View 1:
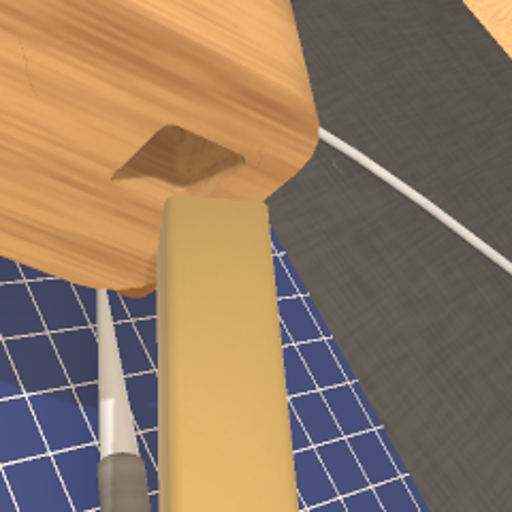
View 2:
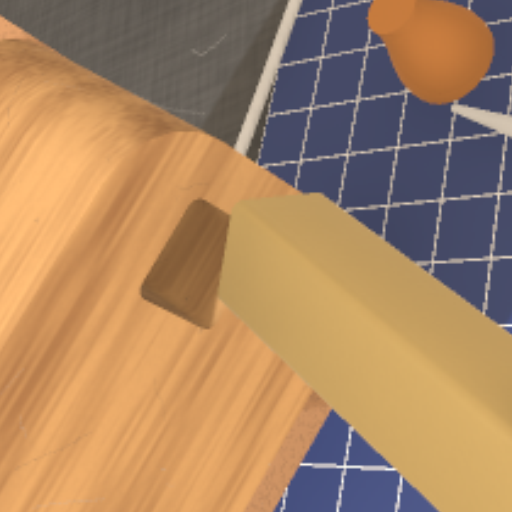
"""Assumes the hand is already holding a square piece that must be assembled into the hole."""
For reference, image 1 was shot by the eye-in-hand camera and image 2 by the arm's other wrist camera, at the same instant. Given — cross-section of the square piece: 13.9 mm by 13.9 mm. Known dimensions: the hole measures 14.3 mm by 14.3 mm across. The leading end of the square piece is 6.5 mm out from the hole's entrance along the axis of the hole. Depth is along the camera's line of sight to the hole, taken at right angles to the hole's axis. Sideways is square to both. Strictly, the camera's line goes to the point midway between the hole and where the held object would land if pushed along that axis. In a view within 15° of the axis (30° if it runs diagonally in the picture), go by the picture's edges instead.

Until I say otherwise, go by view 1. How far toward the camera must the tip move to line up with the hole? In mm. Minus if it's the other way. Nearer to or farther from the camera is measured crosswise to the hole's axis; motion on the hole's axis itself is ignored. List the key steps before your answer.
View 1: tip at [210, 229], hole at [177, 170]
View 2: tip at [269, 244], hole at [203, 265]
Let g be the gap along the axis, d the offset away from view 1's camera, and s the offset to the right in view 1
s ≈ 3.4 mm
In view 1 it looks 8.8 mm out along the axis: 0.75 g + 0.66 d - 0.01 s = 8.8
In view 2 it looks -6.7 mm across the axis (down is positive): -0.73 d - 0.68 s = -6.7
Solving: g = 6.5 mm, d = 6.0 mm
Answer: +6.0
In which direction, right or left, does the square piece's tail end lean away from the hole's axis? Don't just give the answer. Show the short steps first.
Tip at [210, 229]
30 mm back along its center line: [220, 410]
If it were straight, that would be at [237, 420]
The difference has a component of 15.7 px left
At about 8.32 px/mm, that's 15.7 / 8.32 = 1.9 mm
Its tail end leans asin(1.9 / 30) = 4° that way, so its tip points right
Answer: left
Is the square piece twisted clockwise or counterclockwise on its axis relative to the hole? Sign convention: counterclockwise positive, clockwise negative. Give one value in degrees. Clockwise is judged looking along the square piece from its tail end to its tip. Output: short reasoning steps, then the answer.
Across its tip, its midline runs from [164, 226] to [256, 232]
Matched to the hole, that would run from [173, 210] to [245, 248]
So it's rolled about 31° counterclockwise
Answer: +31
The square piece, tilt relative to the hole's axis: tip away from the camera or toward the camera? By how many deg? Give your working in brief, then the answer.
If it were straight, the square piece would be seen about 52° from end-on
It's seen about 47° from end-on
Its tail end leans 52 - 47 = 5° toward the camera, so its tip points away from the camera
Answer: away, 5 deg
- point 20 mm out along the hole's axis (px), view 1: [191, 286]
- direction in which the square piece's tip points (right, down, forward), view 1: [0.09, -0.71, 0.70]
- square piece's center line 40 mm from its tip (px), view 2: [474, 418]
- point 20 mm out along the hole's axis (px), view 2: [298, 329]
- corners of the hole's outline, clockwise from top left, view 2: [195, 194], [267, 237], [211, 332], [135, 294]
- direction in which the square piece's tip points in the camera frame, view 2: [-0.53, -0.32, 0.78]
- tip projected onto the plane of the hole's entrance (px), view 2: [239, 226]
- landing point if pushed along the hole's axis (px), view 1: [205, 194]
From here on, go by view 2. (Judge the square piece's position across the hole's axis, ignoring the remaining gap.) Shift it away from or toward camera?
Toward
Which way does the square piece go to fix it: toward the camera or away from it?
Toward the camera, 1.7 mm.
